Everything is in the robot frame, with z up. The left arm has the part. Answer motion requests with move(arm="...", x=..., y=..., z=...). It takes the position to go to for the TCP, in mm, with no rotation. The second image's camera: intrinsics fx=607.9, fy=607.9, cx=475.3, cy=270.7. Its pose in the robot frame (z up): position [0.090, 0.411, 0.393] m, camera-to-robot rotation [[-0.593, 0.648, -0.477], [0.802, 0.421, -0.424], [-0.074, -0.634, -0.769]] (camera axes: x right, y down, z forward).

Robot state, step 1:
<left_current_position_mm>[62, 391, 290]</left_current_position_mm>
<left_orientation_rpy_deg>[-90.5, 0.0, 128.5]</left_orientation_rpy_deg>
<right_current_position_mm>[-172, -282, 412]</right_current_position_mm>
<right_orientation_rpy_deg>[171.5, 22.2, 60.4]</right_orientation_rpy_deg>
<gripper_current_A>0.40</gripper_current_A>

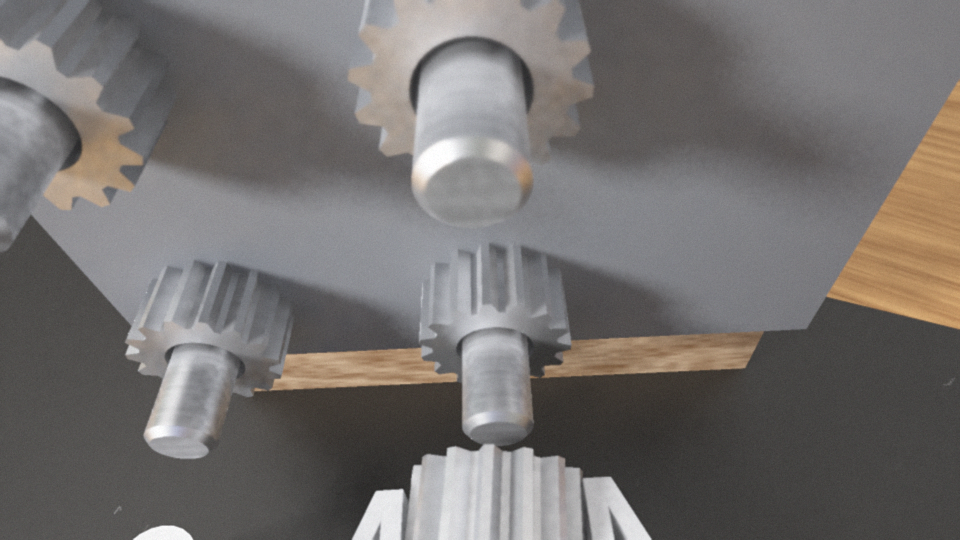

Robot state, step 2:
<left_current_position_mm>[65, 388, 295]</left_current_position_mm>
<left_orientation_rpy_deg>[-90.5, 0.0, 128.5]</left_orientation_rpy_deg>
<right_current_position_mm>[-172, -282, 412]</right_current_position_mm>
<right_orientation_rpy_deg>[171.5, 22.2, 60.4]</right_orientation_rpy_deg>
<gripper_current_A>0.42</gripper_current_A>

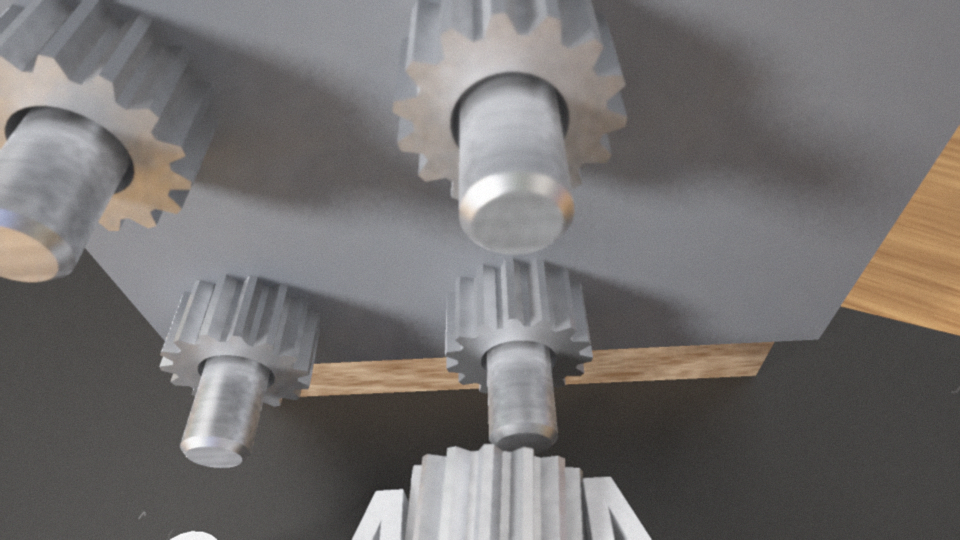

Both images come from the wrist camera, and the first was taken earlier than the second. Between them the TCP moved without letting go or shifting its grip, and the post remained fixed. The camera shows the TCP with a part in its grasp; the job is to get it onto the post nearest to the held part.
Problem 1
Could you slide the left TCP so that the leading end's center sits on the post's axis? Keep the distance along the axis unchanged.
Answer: move(arm="left", x=62, y=392, z=293)
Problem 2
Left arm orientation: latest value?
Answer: [-90.5, 0.0, 128.5]
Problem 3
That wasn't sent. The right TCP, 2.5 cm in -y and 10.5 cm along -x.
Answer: move(arm="right", x=-277, y=-307, z=412)
